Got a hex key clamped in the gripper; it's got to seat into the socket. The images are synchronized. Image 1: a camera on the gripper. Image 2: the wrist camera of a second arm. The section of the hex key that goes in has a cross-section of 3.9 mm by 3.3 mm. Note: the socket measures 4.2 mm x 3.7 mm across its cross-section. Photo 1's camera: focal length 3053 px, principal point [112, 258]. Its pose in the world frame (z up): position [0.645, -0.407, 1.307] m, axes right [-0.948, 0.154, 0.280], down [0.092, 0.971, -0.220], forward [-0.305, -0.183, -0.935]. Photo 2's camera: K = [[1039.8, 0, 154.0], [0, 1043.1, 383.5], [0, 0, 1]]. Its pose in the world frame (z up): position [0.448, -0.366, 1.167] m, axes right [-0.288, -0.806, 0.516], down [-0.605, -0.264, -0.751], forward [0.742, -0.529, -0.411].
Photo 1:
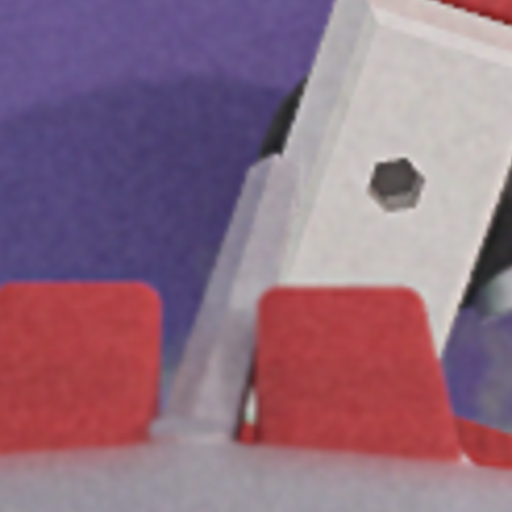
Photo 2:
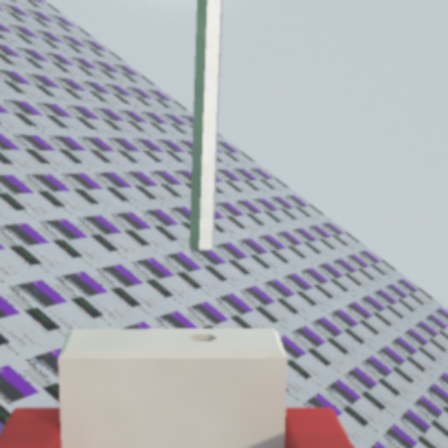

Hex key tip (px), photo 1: [275, 181]
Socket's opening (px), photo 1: [396, 185]
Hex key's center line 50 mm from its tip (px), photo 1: [222, 357]
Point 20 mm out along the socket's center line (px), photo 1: [414, 259]
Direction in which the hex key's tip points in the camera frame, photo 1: [0.10, -0.20, 0.97]
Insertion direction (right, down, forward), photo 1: [0.03, -0.26, 0.97]
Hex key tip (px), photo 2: [201, 249]
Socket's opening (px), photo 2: [202, 337]
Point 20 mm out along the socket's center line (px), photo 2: [203, 196]
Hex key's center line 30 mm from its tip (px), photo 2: [208, 36]
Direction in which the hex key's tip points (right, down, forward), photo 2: [-0.02, 0.97, 0.23]
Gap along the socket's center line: 10.9 mm
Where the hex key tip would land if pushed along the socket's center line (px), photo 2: [201, 321]
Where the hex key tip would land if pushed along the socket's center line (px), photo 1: [271, 145]

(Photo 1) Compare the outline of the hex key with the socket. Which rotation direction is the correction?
Clockwise

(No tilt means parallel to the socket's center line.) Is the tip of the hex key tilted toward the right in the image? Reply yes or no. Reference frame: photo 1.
yes

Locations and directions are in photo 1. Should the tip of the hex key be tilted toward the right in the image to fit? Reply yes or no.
no

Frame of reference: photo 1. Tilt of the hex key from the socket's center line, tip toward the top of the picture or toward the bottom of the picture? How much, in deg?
Down, 3°

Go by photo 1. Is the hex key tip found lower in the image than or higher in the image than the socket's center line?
Higher

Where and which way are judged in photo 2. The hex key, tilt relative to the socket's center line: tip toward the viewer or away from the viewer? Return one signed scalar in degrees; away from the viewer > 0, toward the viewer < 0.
-5

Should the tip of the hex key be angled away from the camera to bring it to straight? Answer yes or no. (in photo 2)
yes
